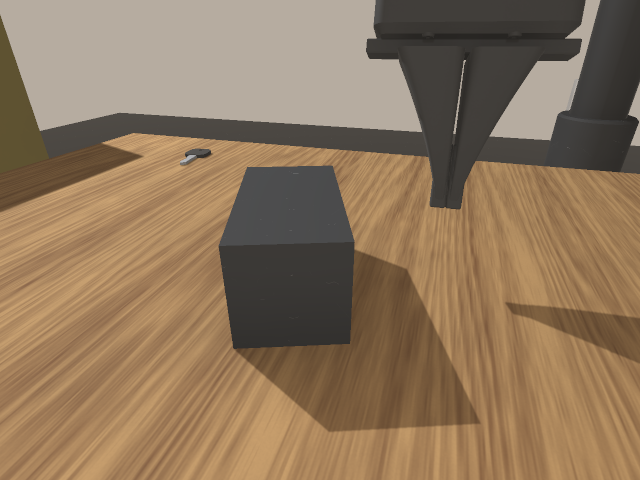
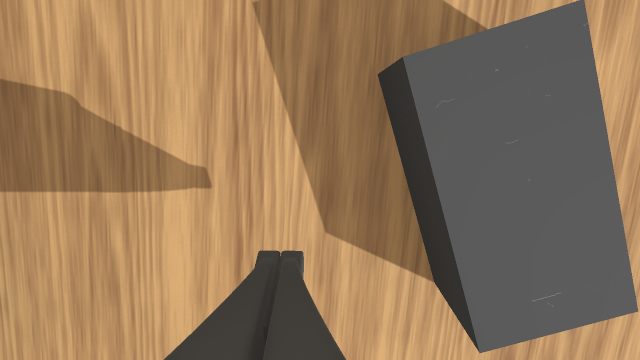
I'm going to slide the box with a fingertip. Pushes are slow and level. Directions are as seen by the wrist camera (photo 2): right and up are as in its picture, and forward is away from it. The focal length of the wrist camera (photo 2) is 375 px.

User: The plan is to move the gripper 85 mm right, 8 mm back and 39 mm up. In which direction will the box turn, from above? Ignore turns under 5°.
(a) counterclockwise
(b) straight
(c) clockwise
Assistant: c
